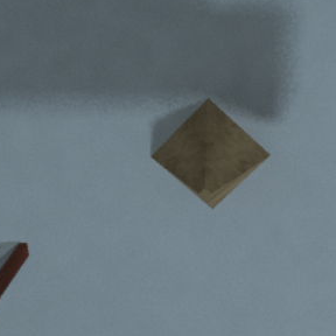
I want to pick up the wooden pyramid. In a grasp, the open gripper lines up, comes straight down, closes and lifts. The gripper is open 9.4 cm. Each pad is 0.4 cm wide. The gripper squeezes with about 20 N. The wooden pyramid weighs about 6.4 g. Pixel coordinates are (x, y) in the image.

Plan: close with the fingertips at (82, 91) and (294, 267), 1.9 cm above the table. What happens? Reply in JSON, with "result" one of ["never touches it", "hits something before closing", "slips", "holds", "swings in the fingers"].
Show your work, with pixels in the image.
Way in: clear.
The fingers overlap it by 0.9 cm from their tips.
Width at the pads: 1.2 cm
Once gripped, the pads press on it about 25° from head-on.
Weight: about 6.4 g
Center of mass: (209, 165), 0.5 cm horizontally from the middle of where it's gripped
The pads can hold that.
Answer: {"result": "holds"}
